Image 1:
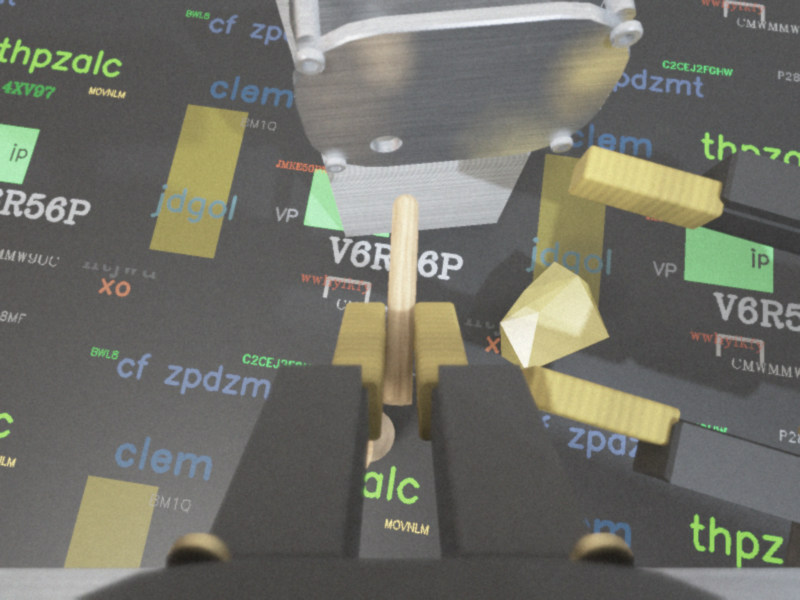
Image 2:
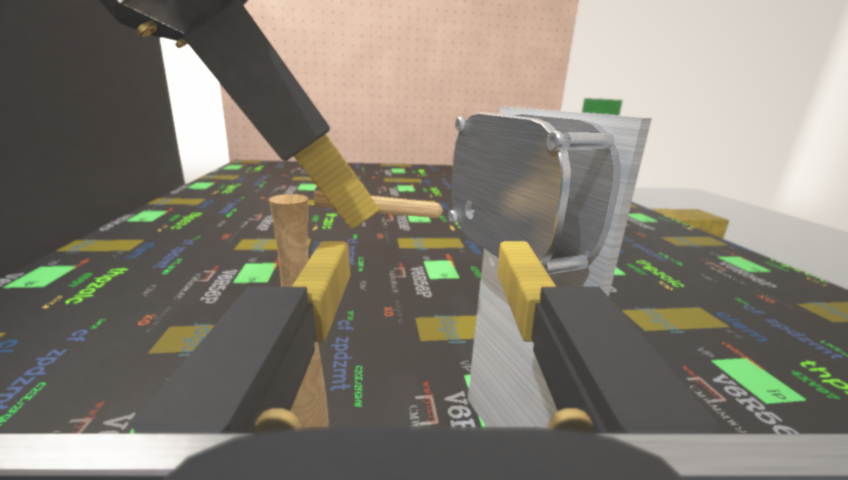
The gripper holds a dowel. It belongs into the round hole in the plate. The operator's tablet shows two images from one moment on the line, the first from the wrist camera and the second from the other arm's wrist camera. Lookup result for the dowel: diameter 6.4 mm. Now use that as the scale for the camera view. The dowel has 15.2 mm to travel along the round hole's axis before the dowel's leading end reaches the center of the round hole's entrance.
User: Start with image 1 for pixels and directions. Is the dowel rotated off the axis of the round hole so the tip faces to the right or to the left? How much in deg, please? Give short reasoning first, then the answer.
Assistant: Tip at (406, 196)
50 mm back along its center line: (397, 399)
If it were straight, that would be at (428, 401)
The difference has a component of 30.7 px to the left
At about 4.54 px/mm, that's 30.7 / 4.54 = 6.8 mm
Its tail end leans asin(6.8 / 50) = 8° that way, so its tip points to the right
=> right, 8 deg

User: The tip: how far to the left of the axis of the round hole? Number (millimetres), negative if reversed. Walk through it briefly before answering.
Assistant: Tip at (406, 196), round hole at (386, 144)
Gap along the axis ≈ 15.2 mm
Pushed straight in, it lands at (400, 140)
Its miss has a component of 14.4 px to the right
Scale that way ≈ 3.93 px/mm
Offset = 14.4 / 3.93 = 3.7 mm
=> -3.7

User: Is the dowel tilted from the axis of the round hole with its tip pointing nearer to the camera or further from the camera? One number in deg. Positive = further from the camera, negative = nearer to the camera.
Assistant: 8
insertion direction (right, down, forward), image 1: [-0.10, -0.97, 0.22]
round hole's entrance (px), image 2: (469, 209)
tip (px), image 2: (441, 211)
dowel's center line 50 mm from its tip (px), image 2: (316, 198)
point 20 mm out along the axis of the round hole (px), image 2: (427, 212)
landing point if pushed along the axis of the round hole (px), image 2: (474, 208)

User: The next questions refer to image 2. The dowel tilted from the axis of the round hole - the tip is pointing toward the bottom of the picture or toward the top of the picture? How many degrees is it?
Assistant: down, 9 deg

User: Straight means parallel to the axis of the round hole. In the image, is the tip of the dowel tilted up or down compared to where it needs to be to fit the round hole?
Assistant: down

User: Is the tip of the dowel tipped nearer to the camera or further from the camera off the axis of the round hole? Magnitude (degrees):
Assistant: nearer, 6 deg

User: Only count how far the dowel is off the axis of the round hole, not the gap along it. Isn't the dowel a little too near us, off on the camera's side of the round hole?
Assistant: Yes

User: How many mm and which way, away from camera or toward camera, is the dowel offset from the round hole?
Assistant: 3.9 mm toward the camera.
